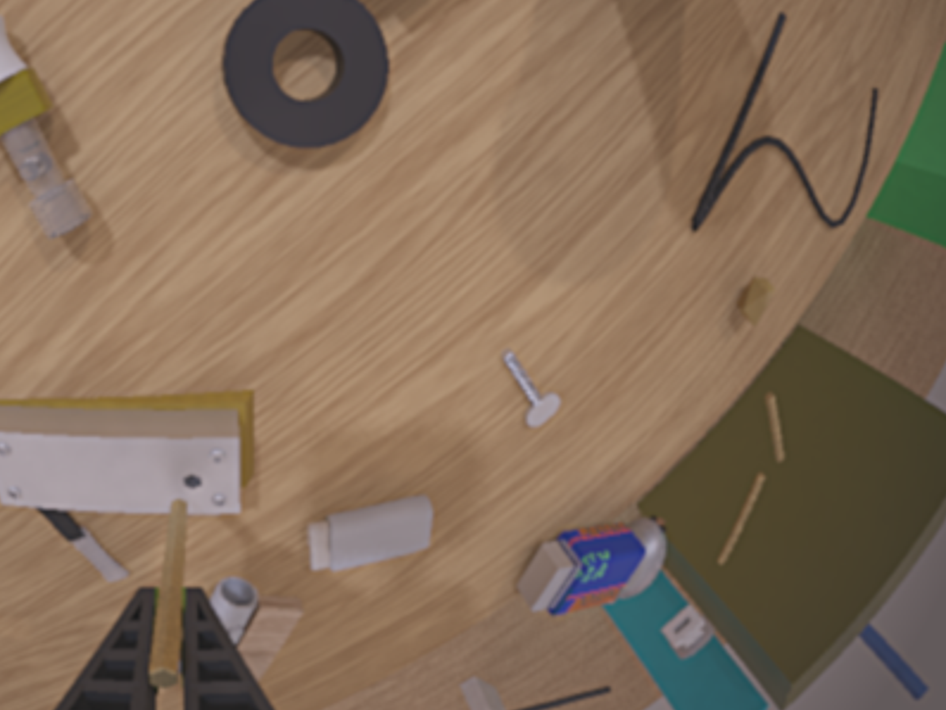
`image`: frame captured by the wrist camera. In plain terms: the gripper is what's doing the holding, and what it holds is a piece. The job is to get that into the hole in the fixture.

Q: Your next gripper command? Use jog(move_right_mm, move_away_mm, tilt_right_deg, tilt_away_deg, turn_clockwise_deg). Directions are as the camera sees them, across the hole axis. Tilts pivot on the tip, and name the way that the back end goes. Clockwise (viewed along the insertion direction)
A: jog(2.9, -4.7, 0, 19, -1)

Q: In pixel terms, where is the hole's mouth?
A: (192, 481)

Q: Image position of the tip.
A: (179, 505)

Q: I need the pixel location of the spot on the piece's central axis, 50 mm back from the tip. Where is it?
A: (170, 606)

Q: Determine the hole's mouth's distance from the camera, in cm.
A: 16.3 cm

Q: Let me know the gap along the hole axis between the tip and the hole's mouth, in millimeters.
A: 5.1 mm

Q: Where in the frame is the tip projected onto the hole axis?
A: (191, 494)

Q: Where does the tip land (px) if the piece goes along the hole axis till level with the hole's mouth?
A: (180, 493)
